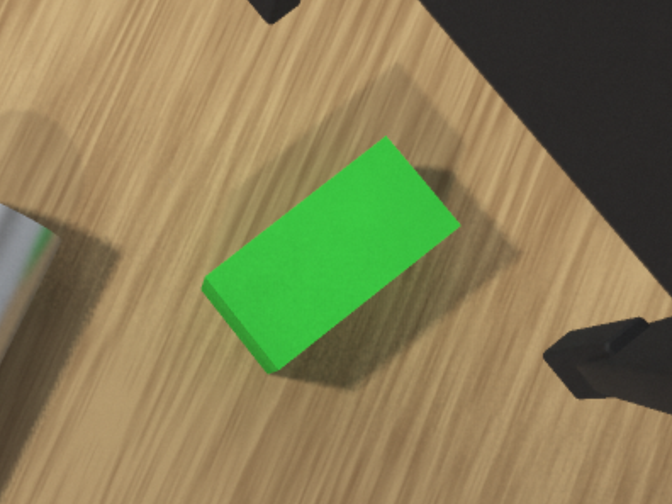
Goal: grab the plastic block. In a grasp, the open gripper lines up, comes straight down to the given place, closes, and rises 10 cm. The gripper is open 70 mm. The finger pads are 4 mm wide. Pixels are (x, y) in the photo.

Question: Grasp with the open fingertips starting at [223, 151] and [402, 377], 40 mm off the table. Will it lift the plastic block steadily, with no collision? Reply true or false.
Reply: false
